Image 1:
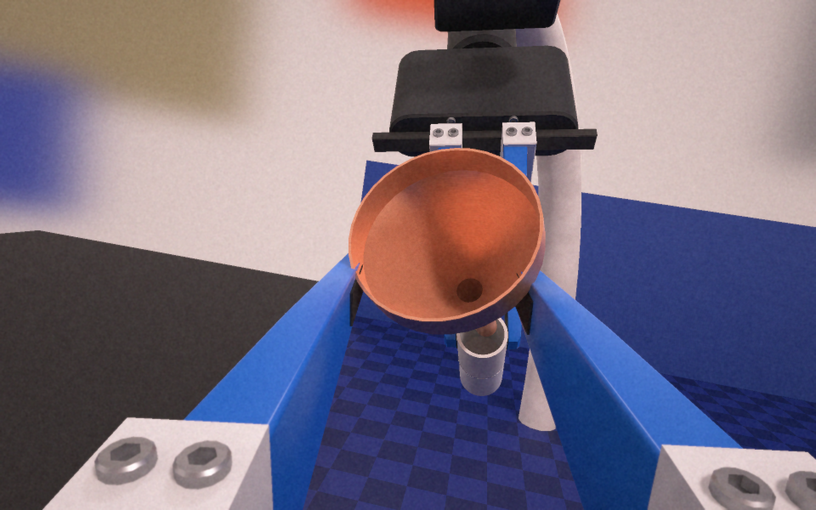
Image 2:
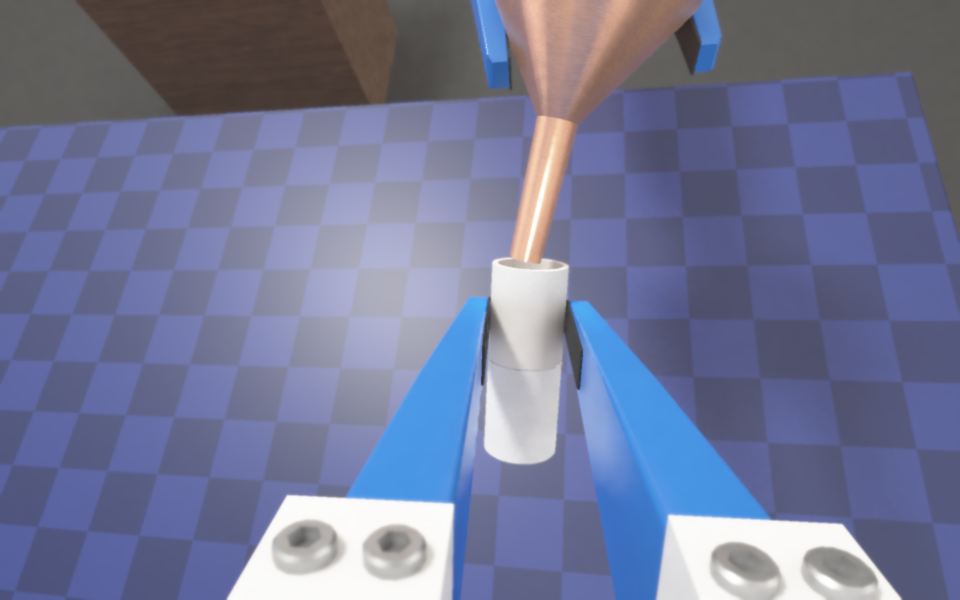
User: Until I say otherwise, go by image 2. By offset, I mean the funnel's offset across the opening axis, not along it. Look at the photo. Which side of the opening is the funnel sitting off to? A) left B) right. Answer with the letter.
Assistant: A

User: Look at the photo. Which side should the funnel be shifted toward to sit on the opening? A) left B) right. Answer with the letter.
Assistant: B

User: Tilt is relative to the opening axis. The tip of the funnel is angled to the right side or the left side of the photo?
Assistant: It is angled to the left side.

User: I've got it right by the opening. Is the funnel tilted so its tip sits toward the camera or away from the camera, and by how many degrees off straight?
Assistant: Tip toward the camera, 3°

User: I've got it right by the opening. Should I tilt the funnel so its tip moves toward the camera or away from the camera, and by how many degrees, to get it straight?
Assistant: Tip away from the camera, 3°

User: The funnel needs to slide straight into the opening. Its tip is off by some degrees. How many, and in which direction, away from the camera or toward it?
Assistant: 3 degrees, toward the camera.

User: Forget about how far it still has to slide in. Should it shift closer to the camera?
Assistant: No
